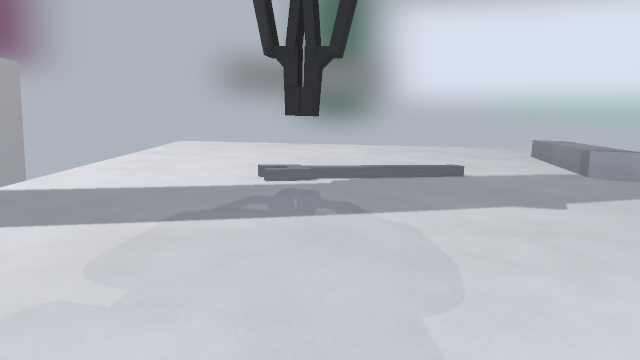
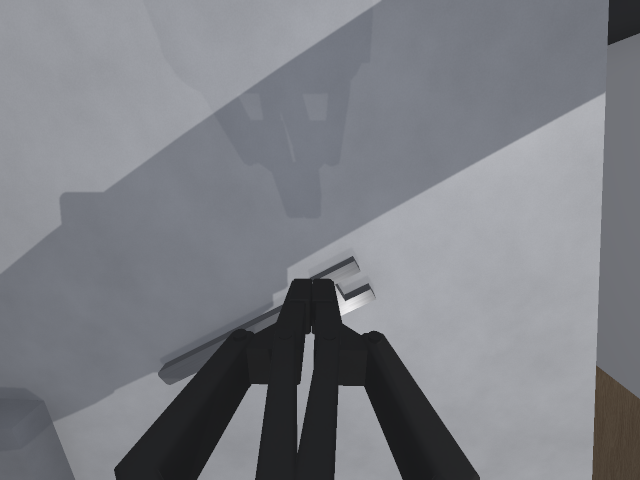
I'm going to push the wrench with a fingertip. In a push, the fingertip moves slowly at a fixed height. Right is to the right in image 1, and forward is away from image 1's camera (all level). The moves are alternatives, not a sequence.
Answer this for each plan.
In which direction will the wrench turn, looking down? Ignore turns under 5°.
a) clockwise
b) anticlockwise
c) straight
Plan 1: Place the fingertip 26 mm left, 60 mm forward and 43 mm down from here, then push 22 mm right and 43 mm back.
b
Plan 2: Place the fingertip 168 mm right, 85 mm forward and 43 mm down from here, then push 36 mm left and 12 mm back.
c
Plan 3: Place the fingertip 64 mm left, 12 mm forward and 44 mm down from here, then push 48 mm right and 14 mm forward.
c
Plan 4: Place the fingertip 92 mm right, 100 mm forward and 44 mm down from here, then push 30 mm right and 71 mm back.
a
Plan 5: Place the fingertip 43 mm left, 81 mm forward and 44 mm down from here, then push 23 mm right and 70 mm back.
b
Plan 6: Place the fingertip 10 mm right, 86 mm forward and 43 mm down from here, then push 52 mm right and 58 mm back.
c
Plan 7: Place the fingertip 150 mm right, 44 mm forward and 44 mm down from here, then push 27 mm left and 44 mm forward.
b
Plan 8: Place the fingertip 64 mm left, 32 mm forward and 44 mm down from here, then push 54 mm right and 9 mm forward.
c
